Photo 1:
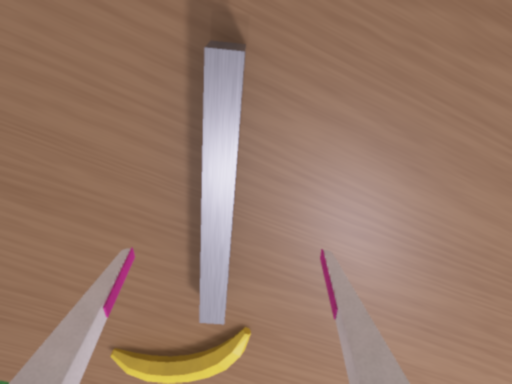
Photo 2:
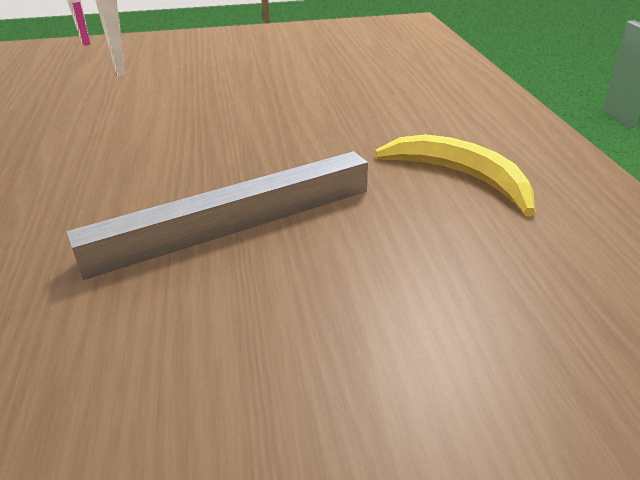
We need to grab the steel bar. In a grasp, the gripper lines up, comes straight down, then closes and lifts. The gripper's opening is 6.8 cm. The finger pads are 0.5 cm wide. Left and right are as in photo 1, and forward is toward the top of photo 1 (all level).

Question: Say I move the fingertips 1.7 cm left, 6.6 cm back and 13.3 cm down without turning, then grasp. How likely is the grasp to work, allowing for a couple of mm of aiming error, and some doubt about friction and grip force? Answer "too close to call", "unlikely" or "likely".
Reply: likely

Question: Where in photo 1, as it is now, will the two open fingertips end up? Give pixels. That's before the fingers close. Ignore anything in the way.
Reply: (178, 204) and (264, 204)

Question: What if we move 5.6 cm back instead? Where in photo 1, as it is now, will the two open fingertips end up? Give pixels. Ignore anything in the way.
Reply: (156, 347) and (308, 349)

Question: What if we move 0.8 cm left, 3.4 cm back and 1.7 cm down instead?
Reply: (141, 283) and (289, 284)

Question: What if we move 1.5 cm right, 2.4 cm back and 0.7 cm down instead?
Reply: (184, 284) and (347, 286)
